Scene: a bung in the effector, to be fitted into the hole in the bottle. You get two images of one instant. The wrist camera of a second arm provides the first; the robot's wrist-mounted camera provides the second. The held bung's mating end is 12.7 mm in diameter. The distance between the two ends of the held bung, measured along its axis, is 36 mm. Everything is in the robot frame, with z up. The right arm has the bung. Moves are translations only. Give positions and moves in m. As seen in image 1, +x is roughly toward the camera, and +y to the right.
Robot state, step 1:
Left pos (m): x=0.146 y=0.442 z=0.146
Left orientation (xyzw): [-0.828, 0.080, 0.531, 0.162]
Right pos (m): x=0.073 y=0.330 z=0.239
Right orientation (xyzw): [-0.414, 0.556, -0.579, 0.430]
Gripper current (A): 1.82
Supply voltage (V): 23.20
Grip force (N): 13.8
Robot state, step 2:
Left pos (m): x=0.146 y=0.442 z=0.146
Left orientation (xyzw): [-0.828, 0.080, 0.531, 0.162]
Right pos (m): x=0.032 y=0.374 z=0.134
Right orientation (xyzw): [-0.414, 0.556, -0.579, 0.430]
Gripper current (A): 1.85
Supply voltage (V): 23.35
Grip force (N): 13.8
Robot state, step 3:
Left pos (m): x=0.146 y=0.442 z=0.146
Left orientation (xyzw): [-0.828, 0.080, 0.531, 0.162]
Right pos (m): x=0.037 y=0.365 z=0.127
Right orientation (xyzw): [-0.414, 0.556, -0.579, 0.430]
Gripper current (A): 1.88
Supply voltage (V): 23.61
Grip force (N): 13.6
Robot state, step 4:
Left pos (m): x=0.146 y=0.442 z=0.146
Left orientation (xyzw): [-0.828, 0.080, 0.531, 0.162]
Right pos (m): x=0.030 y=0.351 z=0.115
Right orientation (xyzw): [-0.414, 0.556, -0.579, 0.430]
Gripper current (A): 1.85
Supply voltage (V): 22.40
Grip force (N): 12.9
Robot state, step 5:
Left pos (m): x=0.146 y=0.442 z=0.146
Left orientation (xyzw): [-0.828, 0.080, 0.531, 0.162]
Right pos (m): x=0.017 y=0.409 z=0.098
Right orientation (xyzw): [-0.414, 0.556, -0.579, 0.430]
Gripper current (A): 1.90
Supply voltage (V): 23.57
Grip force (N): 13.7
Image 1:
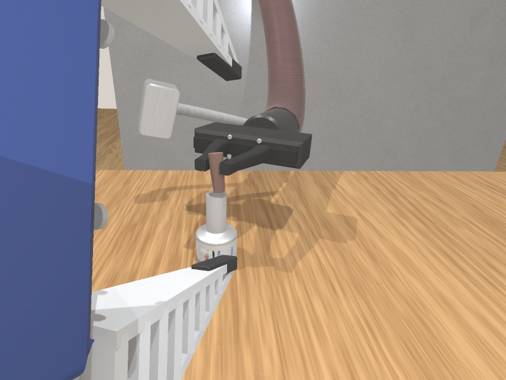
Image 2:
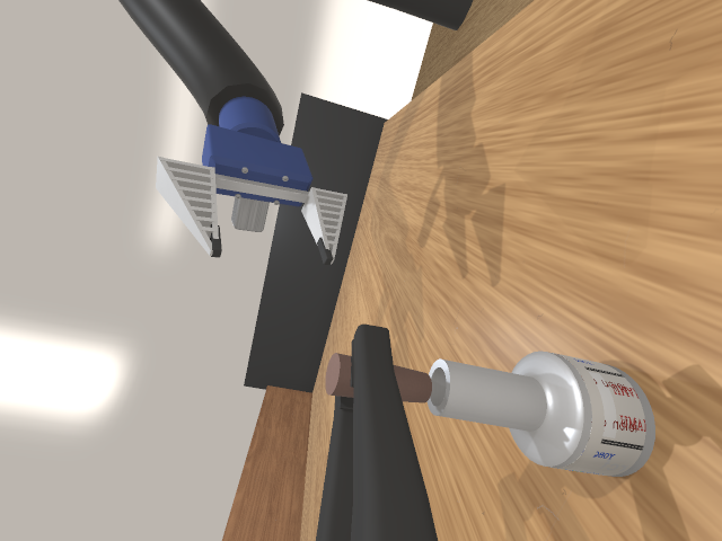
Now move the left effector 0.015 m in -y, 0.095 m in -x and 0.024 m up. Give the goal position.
x=0.051 y=0.427 z=0.170
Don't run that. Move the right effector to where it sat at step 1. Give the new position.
x=0.073 y=0.330 z=0.239
